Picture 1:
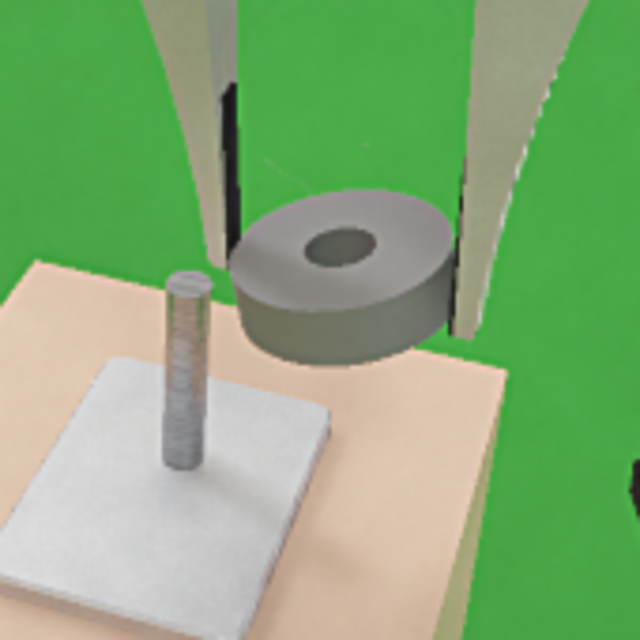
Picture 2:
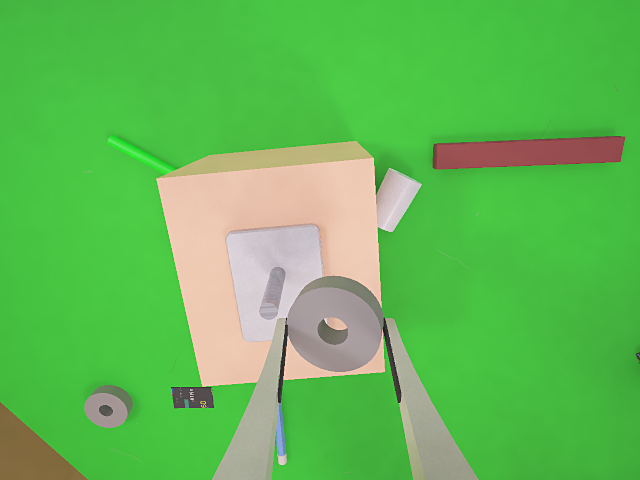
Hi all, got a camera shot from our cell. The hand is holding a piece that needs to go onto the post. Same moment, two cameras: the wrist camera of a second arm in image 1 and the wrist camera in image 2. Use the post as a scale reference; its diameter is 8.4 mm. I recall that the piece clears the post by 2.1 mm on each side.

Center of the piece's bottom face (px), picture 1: (349, 301)
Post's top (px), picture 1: (189, 283)
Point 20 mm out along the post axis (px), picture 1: (192, 192)
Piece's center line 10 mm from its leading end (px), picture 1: (341, 253)
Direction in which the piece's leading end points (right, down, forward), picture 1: [0.17, 0.87, 0.46]
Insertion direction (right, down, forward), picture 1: [-0.05, 0.85, 0.53]
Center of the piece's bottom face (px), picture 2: (337, 317)
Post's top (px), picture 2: (268, 311)
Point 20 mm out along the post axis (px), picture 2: (262, 335)
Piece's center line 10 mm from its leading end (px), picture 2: (333, 329)
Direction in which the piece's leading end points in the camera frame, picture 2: [0.23, -0.32, 0.92]
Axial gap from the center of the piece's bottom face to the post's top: 5.9 mm
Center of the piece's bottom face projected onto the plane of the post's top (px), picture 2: (337, 310)
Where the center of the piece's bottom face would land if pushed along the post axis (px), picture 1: (346, 328)
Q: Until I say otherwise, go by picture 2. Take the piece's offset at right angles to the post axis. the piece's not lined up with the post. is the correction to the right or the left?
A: to the left
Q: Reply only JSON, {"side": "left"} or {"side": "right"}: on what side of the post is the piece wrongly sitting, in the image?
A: {"side": "right"}
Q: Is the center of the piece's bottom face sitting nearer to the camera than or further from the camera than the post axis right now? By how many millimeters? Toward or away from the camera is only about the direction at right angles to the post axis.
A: 3.1 mm nearer
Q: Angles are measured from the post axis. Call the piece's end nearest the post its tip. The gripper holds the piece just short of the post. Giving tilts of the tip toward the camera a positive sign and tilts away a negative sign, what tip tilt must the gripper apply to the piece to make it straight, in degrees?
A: -2°
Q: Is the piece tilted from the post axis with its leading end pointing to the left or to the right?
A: Right
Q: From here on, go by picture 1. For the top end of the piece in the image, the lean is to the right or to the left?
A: left
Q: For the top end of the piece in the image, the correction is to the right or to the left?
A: right
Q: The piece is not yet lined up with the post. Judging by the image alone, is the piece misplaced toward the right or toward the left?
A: Toward the right
